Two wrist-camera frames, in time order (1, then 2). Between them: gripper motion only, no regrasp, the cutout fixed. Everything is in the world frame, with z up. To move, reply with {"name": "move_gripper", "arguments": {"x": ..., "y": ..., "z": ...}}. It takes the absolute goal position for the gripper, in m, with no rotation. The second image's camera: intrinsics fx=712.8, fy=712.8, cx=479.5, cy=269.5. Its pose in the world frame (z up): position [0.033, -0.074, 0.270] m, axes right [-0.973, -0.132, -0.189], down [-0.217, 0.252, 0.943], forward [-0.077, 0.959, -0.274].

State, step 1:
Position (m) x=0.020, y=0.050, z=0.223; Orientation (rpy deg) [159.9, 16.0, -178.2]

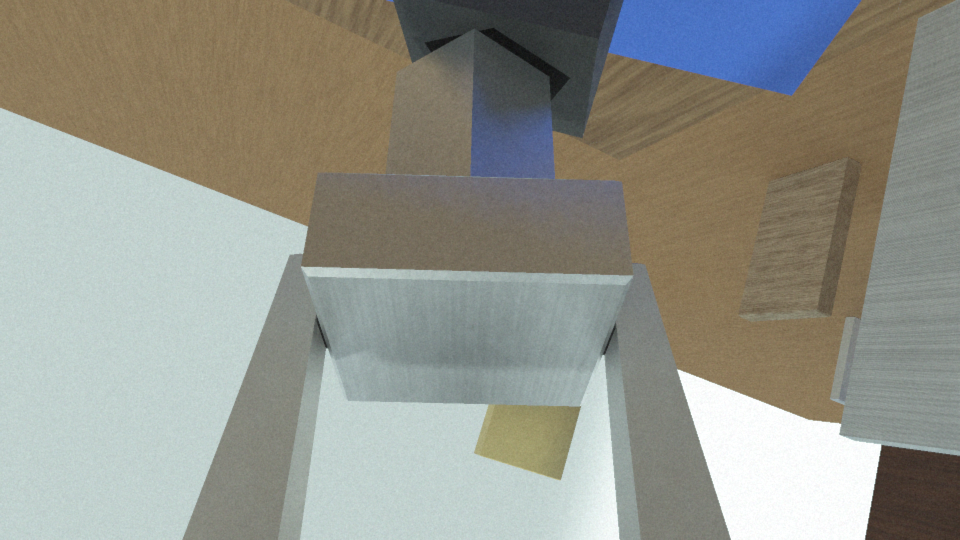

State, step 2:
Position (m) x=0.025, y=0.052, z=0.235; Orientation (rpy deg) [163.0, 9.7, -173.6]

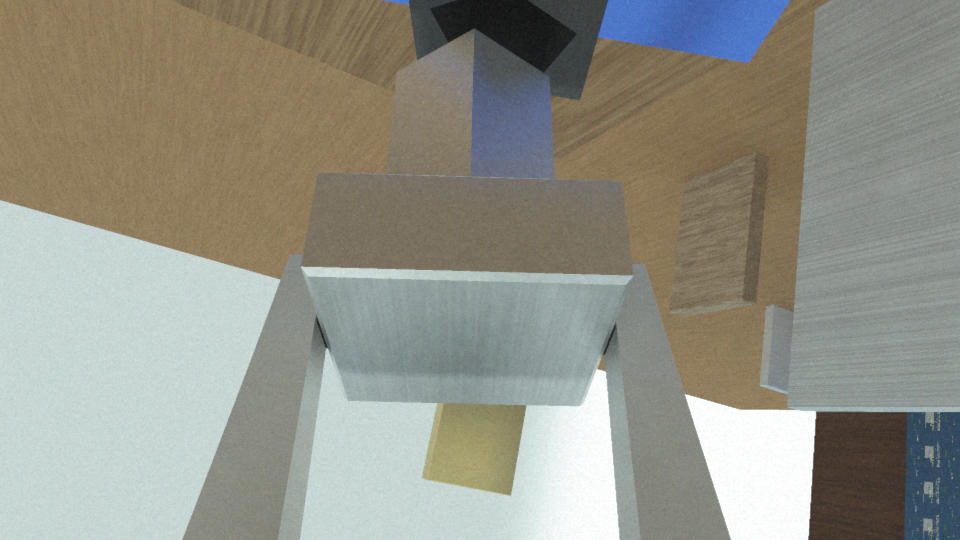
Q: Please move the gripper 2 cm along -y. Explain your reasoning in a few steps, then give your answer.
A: Now at x=0.025, y=0.052, z=0.235
Move by x=0.000, y=-0.020, z=0.000
x: 0.025 + 0.000 = 0.025
y: 0.052 - 0.020 = 0.032
z: 0.235 + 0.000 = 0.235
Answer: {"name": "move_gripper", "arguments": {"x": 0.025, "y": 0.032, "z": 0.235}}

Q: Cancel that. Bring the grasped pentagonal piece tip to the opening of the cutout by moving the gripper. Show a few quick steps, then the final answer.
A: Now at x=0.025, y=0.052, z=0.235
Move by x=-0.004, y=0.000, z=-0.016
x: 0.025 - 0.004 = 0.021
y: 0.052 + 0.000 = 0.052
z: 0.235 - 0.016 = 0.219
Answer: {"name": "move_gripper", "arguments": {"x": 0.021, "y": 0.052, "z": 0.219}}

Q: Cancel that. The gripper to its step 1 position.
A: {"name": "move_gripper", "arguments": {"x": 0.020, "y": 0.050, "z": 0.223}}
